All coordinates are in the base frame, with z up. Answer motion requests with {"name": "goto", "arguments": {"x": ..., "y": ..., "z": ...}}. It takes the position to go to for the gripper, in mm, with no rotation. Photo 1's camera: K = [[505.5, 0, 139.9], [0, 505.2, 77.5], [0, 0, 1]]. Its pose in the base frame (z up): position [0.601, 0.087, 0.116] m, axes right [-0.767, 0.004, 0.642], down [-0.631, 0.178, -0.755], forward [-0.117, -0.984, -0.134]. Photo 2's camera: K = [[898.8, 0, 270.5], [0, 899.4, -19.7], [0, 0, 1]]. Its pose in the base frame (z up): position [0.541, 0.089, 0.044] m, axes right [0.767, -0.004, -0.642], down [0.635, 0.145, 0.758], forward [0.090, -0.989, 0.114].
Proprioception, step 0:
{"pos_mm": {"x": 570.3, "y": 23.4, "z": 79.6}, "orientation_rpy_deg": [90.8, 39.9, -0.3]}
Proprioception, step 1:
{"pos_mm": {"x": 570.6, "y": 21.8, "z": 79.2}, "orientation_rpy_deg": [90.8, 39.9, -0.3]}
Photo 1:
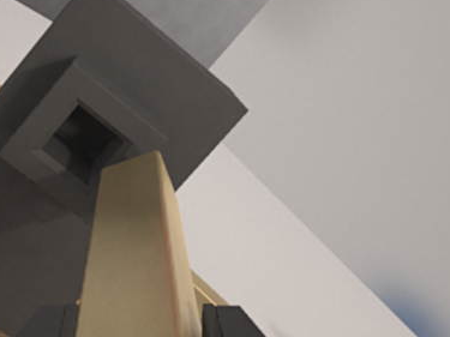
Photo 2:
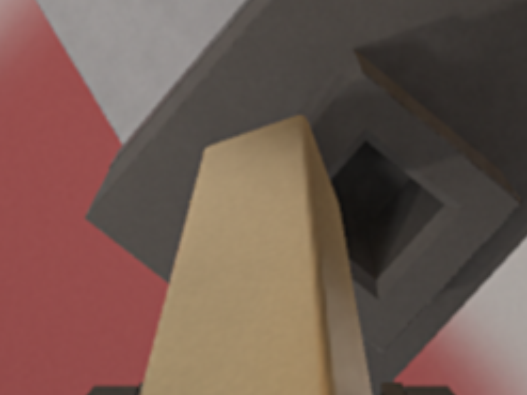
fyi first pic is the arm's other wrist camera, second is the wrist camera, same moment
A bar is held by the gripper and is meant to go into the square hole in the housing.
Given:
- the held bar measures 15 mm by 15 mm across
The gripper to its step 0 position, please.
{"name": "goto", "arguments": {"x": 570.3, "y": 23.4, "z": 79.6}}
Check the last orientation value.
[90.8, 39.9, -0.3]
